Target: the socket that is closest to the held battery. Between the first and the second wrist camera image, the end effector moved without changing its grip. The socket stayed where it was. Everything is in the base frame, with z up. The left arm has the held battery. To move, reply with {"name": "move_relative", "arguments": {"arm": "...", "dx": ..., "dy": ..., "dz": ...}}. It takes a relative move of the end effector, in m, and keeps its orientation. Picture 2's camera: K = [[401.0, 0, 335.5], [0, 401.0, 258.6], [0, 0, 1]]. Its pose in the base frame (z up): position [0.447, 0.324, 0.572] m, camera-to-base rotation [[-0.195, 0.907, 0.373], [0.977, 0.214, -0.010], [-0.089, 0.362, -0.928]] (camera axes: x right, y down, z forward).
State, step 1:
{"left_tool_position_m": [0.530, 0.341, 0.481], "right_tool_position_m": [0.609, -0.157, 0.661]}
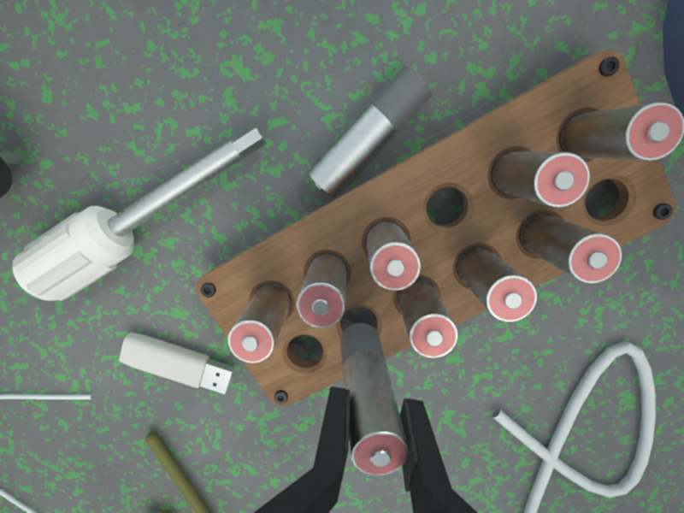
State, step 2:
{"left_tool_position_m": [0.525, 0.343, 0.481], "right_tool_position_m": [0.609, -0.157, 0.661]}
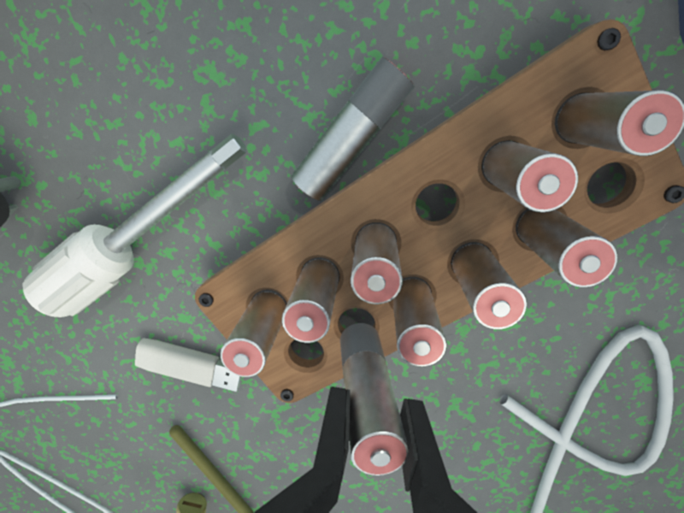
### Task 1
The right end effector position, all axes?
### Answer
[0.609, -0.157, 0.661]
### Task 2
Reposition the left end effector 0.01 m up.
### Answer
{"name": "move_relative", "arguments": {"arm": "left", "dx": 0.000, "dy": 0.000, "dz": 0.010}}
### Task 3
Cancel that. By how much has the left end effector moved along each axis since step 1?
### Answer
[-0.005, 0.002, 0.000]
